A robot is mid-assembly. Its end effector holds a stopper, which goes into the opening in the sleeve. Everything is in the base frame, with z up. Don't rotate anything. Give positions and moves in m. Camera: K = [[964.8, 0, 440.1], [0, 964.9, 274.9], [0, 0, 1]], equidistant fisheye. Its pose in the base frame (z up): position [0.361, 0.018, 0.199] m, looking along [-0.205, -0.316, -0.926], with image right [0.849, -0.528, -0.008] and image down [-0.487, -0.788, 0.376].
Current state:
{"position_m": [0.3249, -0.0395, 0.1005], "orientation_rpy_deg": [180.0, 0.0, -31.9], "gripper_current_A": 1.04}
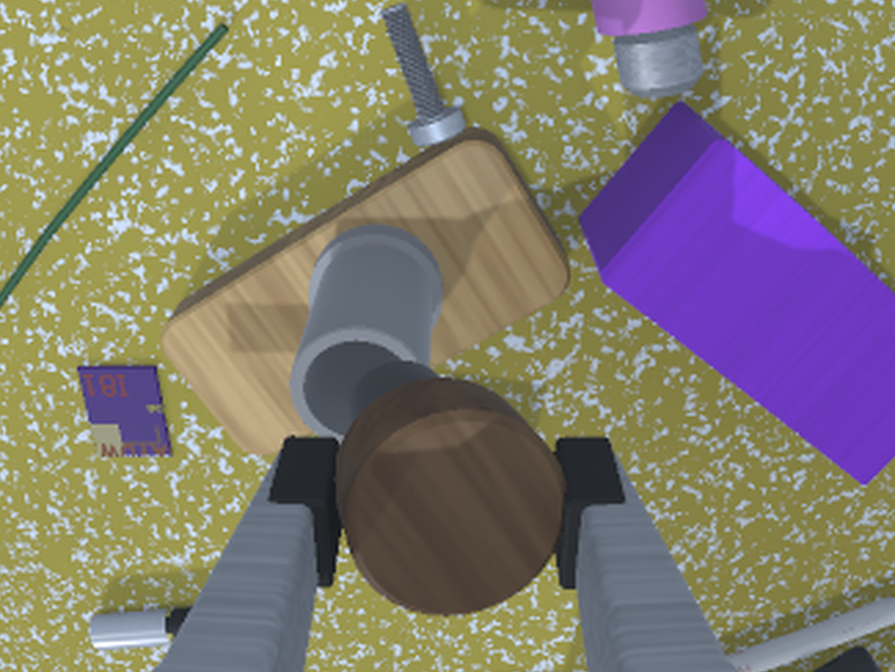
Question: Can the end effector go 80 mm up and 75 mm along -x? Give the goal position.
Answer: [0.2499, -0.0395, 0.1805]
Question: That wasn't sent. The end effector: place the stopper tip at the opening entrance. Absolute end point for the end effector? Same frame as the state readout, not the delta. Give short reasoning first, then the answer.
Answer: Now at [0.3249, -0.0395, 0.1005]
Move by [-0.0106, -0.0019, -0.0191]
x: 0.3249 - 0.0106 = 0.3143
y: -0.0395 - 0.0019 = -0.0414
z: 0.1005 - 0.0191 = 0.0814
Answer: [0.3143, -0.0414, 0.0814]
